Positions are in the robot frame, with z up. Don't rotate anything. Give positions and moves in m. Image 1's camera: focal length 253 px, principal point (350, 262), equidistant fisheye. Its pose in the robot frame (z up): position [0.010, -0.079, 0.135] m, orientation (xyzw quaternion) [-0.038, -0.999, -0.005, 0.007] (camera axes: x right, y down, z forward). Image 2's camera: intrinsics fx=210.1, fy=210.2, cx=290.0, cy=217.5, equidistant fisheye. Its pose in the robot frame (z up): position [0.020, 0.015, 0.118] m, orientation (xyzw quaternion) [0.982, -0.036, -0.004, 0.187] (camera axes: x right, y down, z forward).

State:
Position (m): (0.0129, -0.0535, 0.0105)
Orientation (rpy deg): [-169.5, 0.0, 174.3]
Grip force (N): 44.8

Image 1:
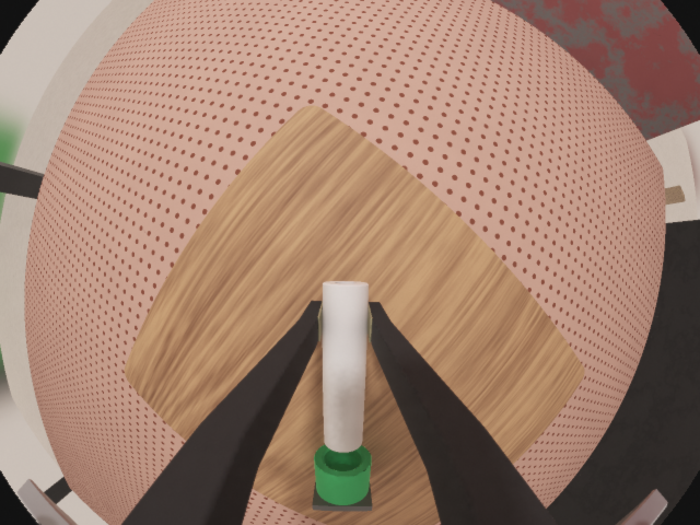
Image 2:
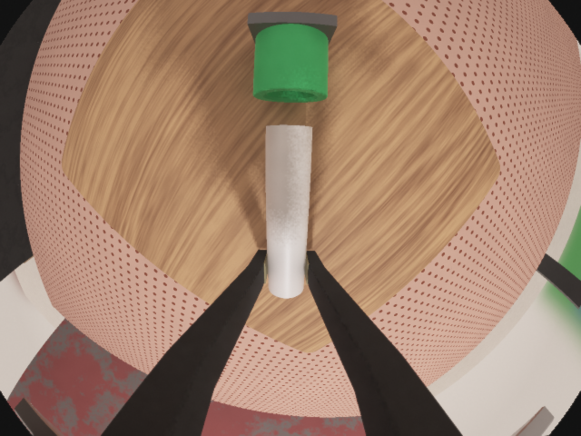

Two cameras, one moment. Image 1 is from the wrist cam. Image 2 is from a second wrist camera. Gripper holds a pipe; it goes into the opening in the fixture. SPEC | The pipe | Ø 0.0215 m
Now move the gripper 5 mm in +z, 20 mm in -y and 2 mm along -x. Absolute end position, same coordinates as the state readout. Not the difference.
(0.0109, -0.0735, 0.0155)
